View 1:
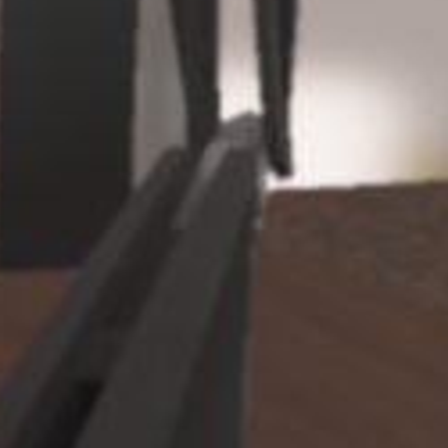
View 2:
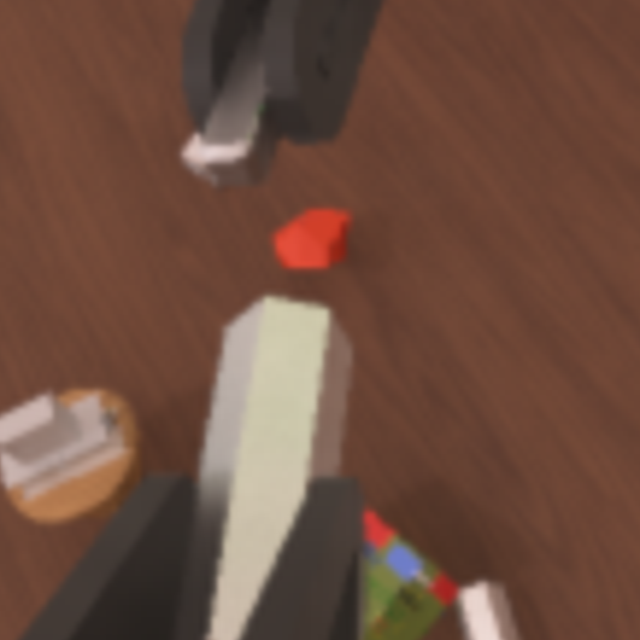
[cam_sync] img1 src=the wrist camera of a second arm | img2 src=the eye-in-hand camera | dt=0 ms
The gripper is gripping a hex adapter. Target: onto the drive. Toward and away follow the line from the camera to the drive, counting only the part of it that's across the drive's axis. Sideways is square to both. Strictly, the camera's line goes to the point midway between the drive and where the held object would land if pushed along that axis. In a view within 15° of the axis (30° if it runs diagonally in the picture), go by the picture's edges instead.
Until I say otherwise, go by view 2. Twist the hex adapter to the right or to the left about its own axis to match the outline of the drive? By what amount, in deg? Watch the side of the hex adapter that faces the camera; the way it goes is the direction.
right, 3.5°
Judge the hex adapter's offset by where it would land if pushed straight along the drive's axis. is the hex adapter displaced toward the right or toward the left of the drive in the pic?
toward the right
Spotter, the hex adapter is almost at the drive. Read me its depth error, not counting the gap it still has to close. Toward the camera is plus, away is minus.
-13.0 mm
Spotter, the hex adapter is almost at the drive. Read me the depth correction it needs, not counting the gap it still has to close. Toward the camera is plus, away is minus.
+13.0 mm
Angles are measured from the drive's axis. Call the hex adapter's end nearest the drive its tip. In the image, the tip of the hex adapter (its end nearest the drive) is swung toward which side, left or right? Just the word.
left
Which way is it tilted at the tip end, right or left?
left
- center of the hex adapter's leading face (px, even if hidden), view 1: (227, 217)
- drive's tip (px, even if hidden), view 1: (230, 156)
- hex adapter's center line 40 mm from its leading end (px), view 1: (246, 142)
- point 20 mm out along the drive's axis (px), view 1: (248, 116)
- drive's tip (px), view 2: (230, 173)
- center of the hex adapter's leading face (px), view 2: (290, 336)
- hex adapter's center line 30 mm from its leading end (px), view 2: (256, 559)
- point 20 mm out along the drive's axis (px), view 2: (186, 307)
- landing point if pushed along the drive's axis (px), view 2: (306, 275)
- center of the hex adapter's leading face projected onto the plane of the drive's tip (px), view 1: (218, 239)
